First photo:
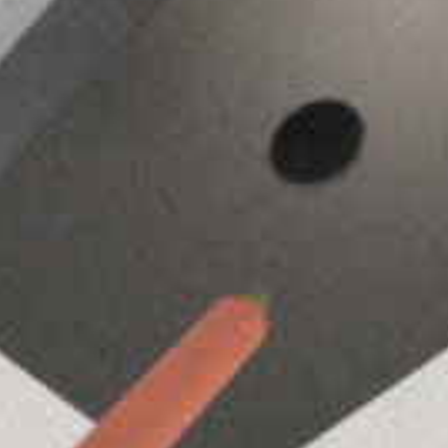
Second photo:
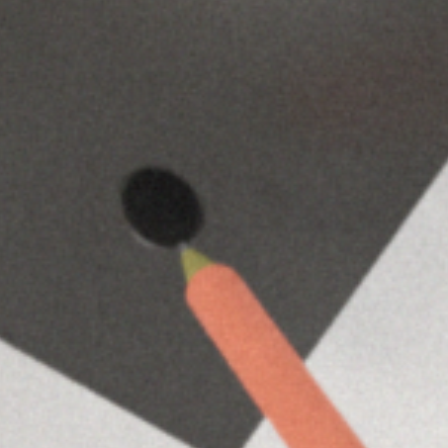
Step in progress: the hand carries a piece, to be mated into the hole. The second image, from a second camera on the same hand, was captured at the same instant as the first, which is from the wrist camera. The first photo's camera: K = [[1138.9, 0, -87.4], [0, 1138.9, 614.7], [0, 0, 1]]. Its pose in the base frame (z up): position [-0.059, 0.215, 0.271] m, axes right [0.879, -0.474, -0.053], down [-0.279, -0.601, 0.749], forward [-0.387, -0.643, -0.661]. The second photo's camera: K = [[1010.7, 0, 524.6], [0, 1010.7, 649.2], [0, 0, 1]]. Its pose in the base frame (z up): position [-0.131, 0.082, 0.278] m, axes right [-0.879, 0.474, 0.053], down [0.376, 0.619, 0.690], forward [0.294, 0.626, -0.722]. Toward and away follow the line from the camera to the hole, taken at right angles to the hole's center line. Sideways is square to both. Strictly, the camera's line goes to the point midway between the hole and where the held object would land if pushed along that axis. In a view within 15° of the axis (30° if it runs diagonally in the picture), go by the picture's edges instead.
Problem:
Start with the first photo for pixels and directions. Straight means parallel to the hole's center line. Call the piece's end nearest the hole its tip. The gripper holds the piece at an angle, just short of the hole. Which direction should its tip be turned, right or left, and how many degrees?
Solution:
Left, 20 degrees
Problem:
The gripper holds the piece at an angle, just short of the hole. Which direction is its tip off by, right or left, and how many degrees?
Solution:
Right, 20 degrees
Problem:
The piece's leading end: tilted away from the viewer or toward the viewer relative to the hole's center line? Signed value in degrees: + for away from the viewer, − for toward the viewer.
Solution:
+23
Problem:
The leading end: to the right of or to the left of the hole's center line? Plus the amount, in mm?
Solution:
12.7 mm left
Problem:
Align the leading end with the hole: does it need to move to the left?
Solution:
No
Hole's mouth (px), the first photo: x=316, y=145
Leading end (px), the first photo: x=266, y=292
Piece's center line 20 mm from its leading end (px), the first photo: x=218, y=343
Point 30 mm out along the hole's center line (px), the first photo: x=355, y=248
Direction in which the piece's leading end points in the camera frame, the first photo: [0.52, -0.53, 0.67]
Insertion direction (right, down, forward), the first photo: [0.05, -0.75, 0.66]
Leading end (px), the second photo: x=181, y=245
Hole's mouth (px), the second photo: x=161, y=210
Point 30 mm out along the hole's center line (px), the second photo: x=120, y=285
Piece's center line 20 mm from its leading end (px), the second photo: x=233, y=317
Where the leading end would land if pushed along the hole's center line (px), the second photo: x=217, y=171
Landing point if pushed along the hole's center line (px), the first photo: x=237, y=182
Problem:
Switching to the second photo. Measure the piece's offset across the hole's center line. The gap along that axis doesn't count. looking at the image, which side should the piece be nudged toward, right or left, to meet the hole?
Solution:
left
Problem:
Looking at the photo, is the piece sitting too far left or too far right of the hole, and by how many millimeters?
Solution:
Too far right, 4.9 mm
